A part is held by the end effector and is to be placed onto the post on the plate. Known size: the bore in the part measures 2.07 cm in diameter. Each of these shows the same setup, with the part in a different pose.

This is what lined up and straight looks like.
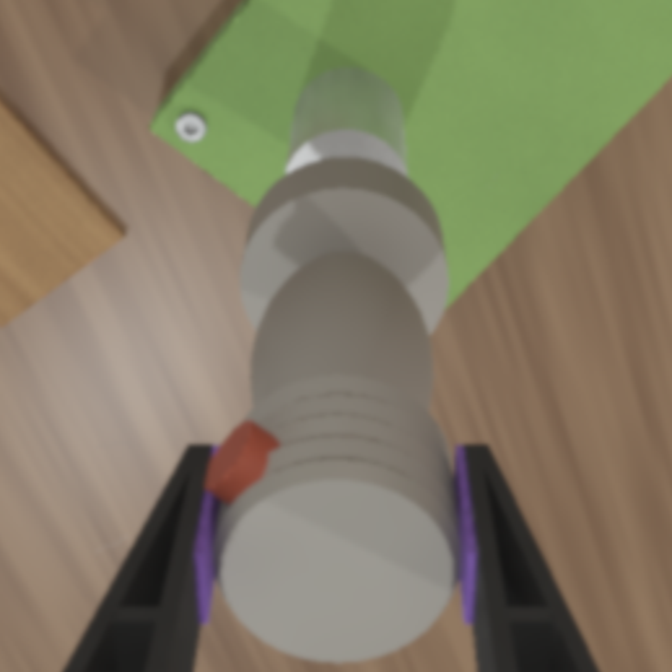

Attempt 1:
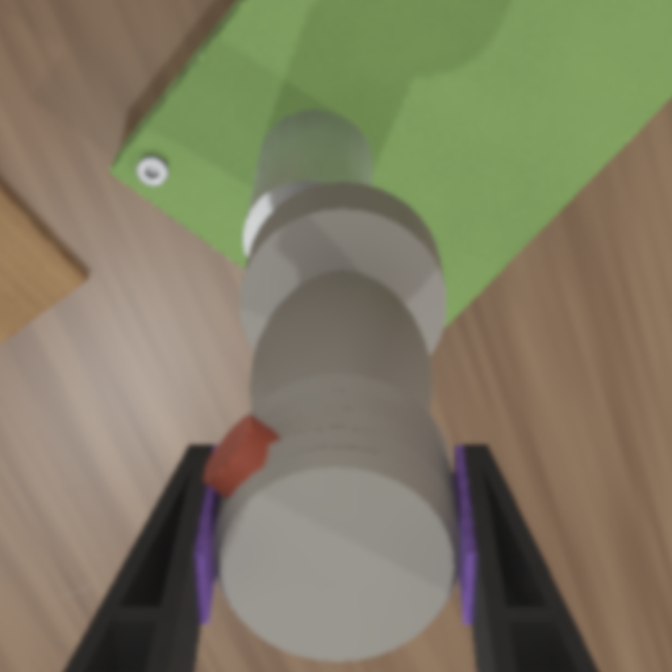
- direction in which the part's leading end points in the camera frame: [0.00, -0.41, 0.91]

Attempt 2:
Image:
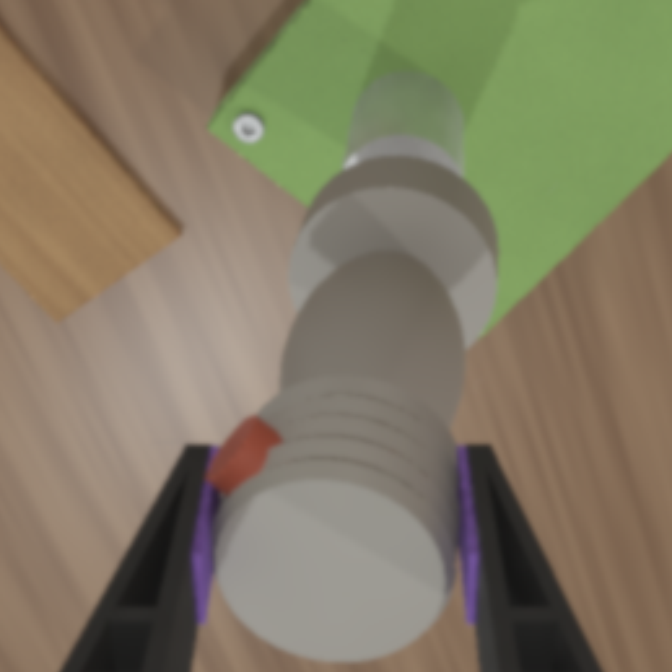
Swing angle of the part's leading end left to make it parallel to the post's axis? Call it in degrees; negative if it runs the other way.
3.3
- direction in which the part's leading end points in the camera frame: [0.12, -0.48, 0.87]

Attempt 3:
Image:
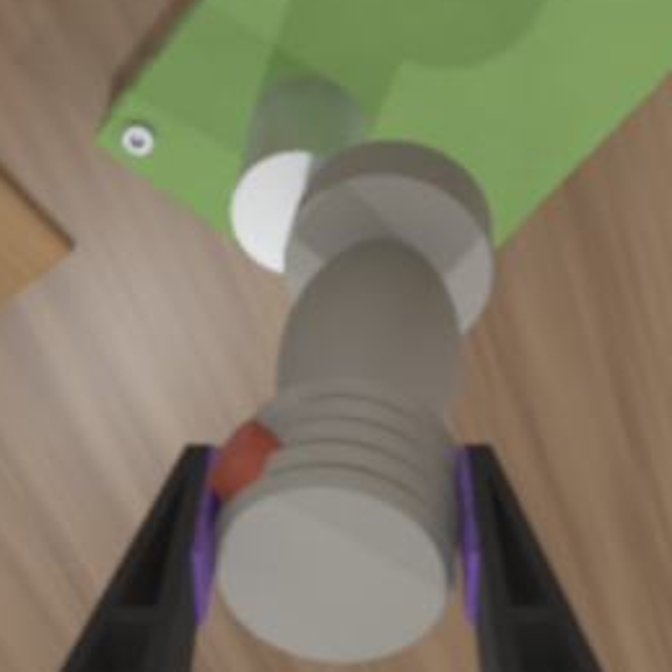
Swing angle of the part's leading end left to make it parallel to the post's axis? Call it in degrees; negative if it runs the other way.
6.0
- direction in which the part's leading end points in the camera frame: [0.11, -0.51, 0.85]

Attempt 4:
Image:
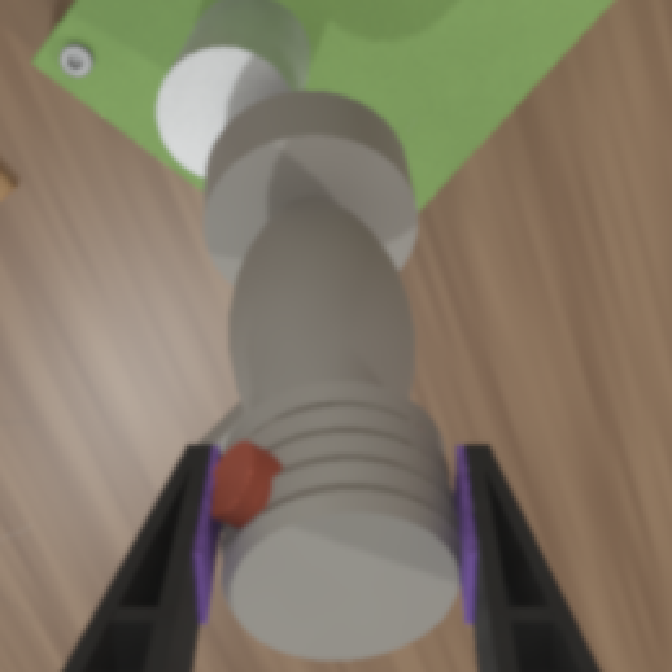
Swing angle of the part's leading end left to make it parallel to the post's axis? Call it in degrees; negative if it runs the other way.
-9.2
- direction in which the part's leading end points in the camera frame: [-0.08, -0.63, 0.77]

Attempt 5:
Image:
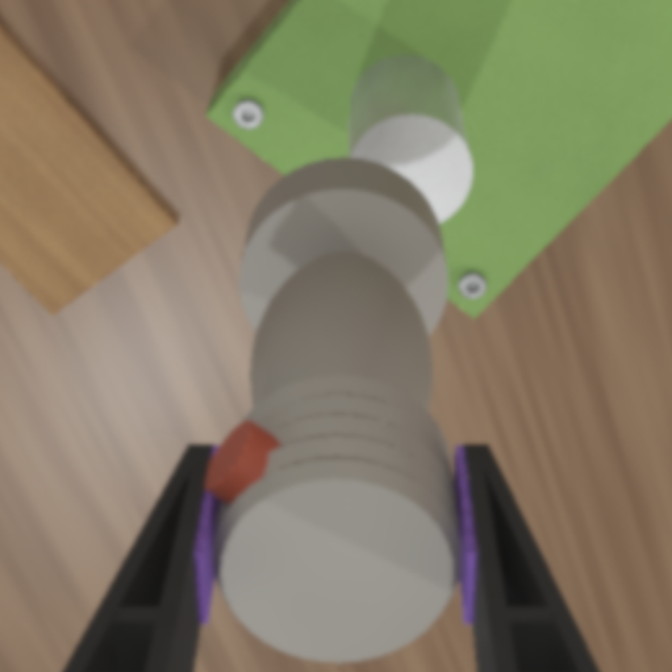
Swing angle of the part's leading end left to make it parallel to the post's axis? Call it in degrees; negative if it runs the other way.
-0.1
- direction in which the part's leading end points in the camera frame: [0.00, -0.47, 0.88]

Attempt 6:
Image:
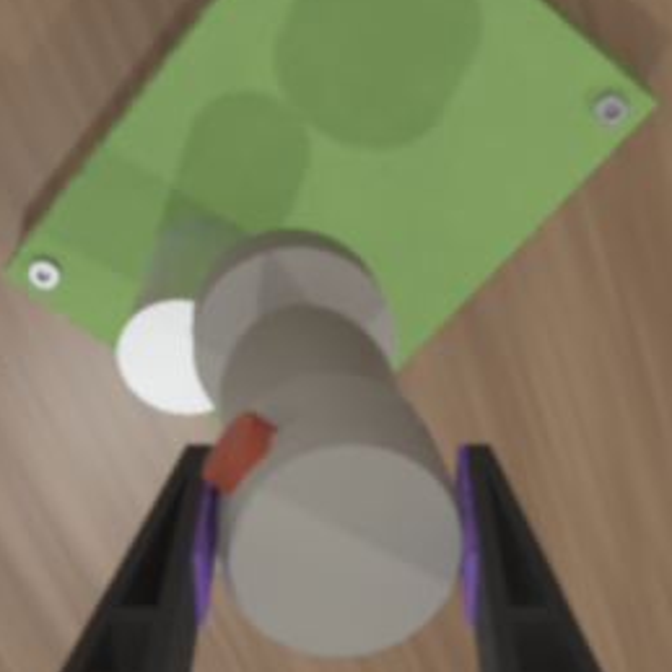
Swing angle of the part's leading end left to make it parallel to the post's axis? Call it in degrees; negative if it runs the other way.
-5.4
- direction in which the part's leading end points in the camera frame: [-0.13, -0.29, 0.95]

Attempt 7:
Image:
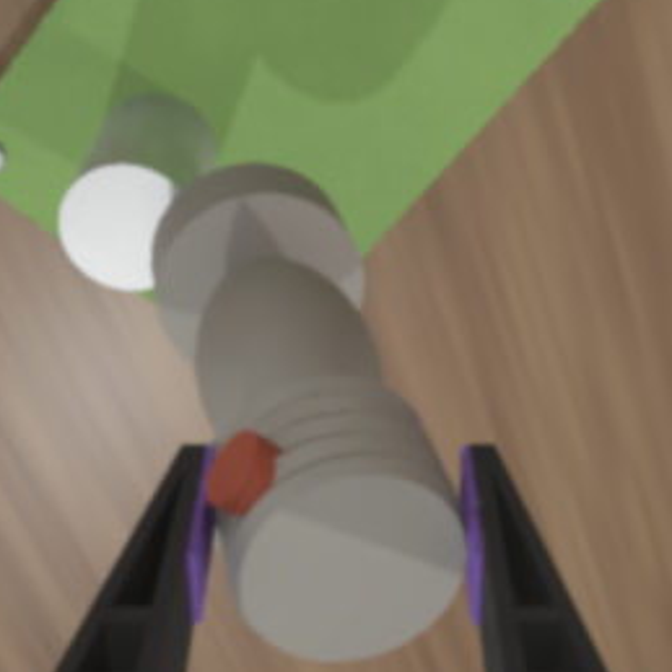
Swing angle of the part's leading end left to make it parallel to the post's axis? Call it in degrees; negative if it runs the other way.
-11.6
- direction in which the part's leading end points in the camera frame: [-0.21, -0.46, 0.86]
